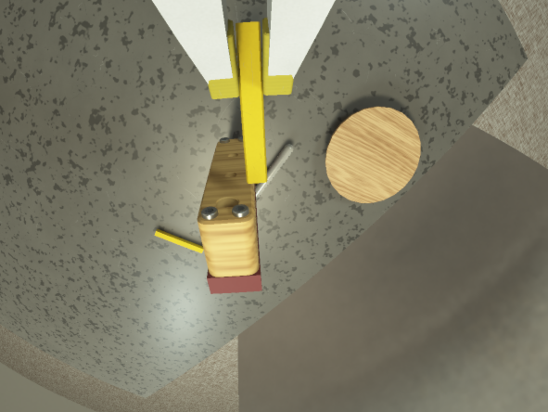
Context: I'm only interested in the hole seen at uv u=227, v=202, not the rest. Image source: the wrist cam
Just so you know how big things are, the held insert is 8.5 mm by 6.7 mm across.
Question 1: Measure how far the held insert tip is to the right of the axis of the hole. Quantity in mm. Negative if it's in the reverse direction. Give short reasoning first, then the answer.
Tip at [256, 180], hole at [227, 202]
Gap along the axis ≈ 10.6 mm
Pushed straight in, it lands at [258, 202]
Its miss has a component of 31.2 px to the right
Scale that way ≈ 2.35 px/mm
Offset = 31.2 / 2.35 = 13.3 mm
Answer: +13.3
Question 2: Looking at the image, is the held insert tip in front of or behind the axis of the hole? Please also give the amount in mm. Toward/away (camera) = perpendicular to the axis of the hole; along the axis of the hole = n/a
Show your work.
Tip at [256, 180], hole at [227, 202]
Gap along the axis ≈ 10.6 mm
Pushed straight in, it lands at [258, 202]
Its miss has a component of 3.4 px toward the viewer
Scale that way ≈ 1.2 px/mm
Offset = 3.4 / 1.2 = 2.8 mm
Answer: 2.8 mm in front
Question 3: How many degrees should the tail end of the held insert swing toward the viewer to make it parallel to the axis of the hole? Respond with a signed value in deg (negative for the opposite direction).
0
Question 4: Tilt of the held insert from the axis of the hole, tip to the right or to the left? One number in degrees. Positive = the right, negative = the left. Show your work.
Tip at [256, 180]
50 mm back along its center line: [249, 53]
If it were straight, that would be at [249, 53]
The difference has a component of 0.0 px to the right
At about 2.87 px/mm, that's 0.0 / 2.87 = 0.0 mm
Its tail end leans asin(0.0 / 50) = 0° that way
Answer: 0
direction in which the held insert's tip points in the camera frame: [0.03, 0.86, 0.51]
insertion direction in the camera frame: [0.03, 0.86, 0.51]
